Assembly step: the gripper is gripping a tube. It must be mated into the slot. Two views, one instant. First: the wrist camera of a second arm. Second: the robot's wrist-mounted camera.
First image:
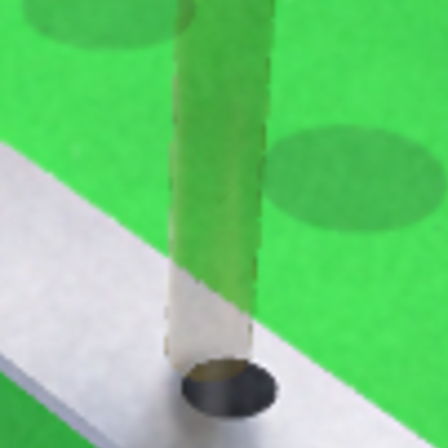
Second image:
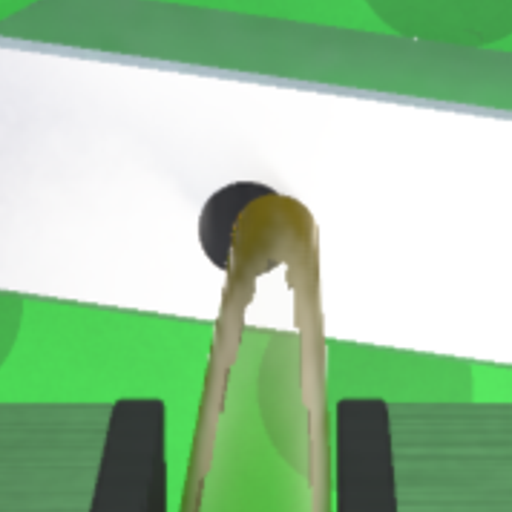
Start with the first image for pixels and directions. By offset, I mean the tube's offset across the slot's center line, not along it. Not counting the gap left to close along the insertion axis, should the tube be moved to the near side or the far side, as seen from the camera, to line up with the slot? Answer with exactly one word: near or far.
near

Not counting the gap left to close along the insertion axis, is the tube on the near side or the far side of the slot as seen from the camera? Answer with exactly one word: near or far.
far

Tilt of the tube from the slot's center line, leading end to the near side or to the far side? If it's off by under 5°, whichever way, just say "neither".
neither
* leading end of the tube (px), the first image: (207, 357)
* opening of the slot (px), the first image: (229, 388)
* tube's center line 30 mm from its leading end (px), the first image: (221, 79)
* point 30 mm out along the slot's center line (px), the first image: (246, 113)
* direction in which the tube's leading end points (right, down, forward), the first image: [-0.02, 0.70, 0.72]
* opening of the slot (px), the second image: (246, 229)
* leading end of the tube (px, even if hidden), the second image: (276, 235)
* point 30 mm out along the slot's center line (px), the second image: (231, 323)
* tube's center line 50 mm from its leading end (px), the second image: (262, 431)
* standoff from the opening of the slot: 2.1 mm
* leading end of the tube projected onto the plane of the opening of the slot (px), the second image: (277, 230)
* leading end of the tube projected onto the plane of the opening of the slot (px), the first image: (206, 374)
